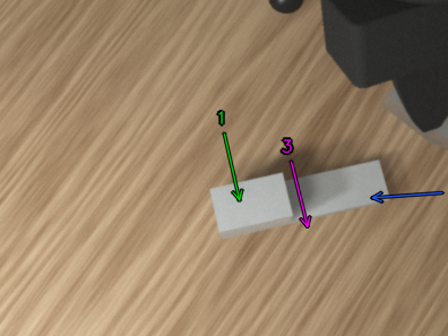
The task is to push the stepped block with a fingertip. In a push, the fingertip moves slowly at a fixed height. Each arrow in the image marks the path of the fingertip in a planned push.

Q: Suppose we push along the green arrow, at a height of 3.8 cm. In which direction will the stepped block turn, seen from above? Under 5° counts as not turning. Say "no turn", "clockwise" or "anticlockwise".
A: anticlockwise
